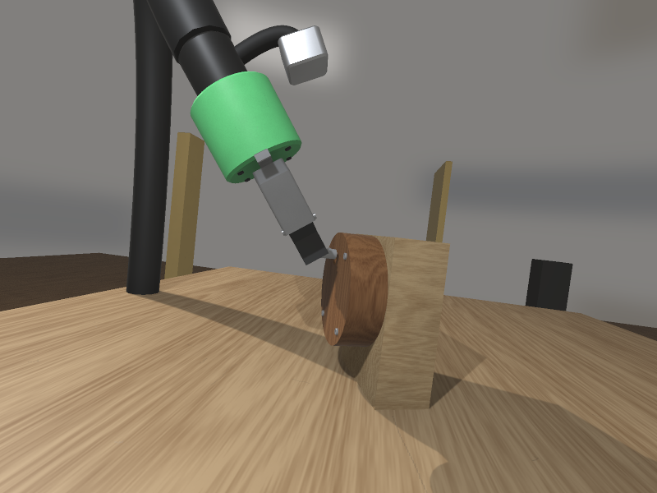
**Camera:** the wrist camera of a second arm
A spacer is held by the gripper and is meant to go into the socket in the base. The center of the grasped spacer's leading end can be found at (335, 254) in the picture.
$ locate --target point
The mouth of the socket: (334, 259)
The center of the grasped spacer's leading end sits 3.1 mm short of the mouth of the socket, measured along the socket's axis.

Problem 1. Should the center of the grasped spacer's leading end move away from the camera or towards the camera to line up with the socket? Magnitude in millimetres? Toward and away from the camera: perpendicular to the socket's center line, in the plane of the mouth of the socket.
Hard to tell from this view: probably between 3.0 mm away and 18.0 mm away. A closer look or another angle would help.
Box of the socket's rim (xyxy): [333, 254, 336, 264]
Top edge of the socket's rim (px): (335, 254)
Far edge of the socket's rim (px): (333, 259)
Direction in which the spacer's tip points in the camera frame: [0.94, 0.09, 0.34]
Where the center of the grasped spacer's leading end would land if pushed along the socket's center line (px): (338, 254)
